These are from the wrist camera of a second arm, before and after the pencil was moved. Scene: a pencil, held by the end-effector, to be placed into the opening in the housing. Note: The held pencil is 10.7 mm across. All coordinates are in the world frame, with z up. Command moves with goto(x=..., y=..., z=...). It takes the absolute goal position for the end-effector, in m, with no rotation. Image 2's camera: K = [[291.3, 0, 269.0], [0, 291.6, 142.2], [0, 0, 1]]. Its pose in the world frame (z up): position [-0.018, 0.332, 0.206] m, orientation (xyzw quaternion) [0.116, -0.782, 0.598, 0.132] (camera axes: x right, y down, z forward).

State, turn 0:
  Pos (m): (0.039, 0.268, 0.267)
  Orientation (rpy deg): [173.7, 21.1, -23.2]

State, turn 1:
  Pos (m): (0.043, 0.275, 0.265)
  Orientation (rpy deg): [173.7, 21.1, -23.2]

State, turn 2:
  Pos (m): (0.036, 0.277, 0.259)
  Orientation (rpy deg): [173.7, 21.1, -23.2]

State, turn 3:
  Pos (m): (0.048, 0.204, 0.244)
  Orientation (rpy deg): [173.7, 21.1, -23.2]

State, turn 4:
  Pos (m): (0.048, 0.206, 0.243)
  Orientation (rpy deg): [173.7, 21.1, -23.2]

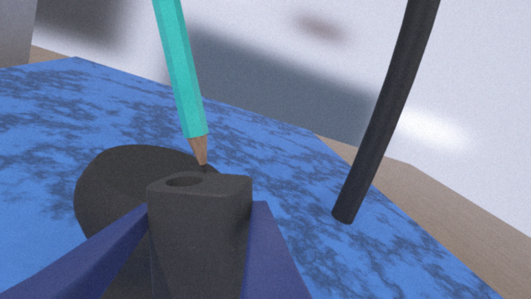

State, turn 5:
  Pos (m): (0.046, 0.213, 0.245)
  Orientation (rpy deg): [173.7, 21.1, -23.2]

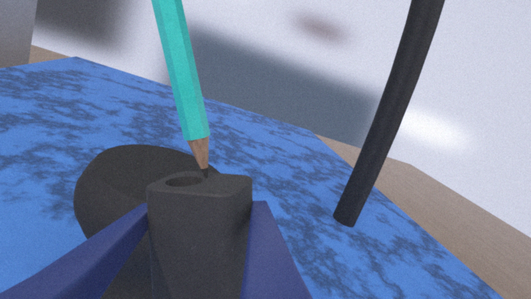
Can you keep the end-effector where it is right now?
goto(x=0.046, y=0.213, z=0.245)
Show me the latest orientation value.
[173.7, 21.1, -23.2]
